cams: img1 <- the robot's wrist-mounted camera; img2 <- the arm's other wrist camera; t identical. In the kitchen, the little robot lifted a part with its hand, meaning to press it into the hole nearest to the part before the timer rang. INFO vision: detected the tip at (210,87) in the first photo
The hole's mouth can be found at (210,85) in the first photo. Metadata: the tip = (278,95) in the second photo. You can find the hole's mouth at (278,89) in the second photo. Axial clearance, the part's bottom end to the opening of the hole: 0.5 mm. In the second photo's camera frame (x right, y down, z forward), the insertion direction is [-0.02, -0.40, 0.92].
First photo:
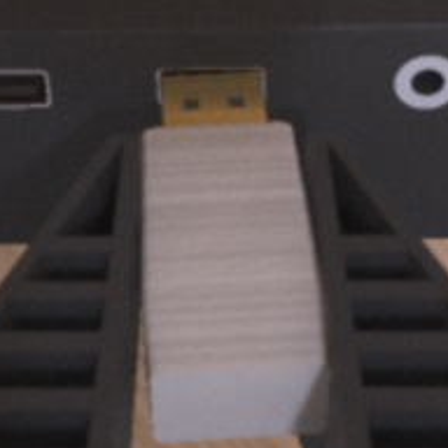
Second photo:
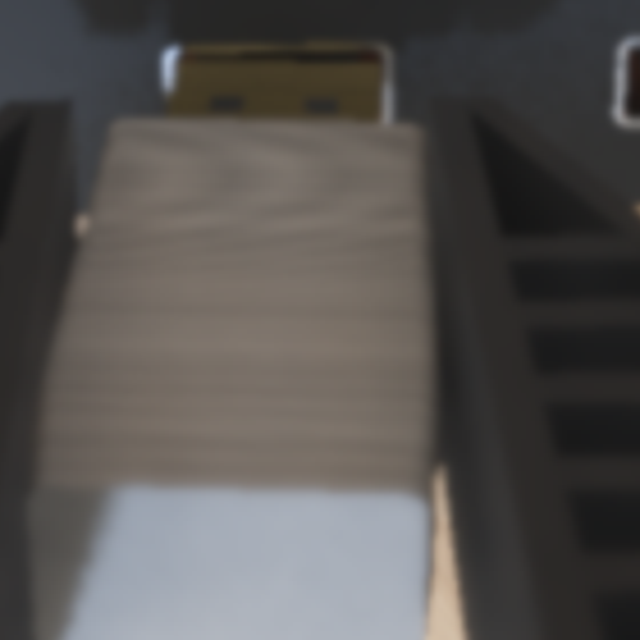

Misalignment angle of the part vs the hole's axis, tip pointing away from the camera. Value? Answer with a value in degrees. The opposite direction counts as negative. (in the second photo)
0
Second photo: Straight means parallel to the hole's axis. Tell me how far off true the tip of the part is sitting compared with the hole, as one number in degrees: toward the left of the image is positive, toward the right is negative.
-4°
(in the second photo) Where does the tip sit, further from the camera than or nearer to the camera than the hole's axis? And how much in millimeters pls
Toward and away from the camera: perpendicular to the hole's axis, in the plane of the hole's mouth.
Further, 0.1 mm
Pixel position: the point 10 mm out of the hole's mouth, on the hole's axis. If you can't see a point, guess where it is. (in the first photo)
(210,142)
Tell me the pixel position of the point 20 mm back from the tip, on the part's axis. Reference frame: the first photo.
(222,209)
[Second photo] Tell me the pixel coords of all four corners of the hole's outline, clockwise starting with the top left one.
(170,52), (385,48), (384,125), (173,129)
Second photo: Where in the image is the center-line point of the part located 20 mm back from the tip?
(259,276)
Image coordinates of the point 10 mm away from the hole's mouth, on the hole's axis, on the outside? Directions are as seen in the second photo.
(281,170)
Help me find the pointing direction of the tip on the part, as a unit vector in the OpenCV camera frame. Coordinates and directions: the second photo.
[0.04, -0.40, 0.91]
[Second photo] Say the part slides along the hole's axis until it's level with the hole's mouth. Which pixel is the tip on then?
(278,91)
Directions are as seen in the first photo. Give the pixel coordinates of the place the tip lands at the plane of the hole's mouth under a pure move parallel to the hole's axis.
(210,84)
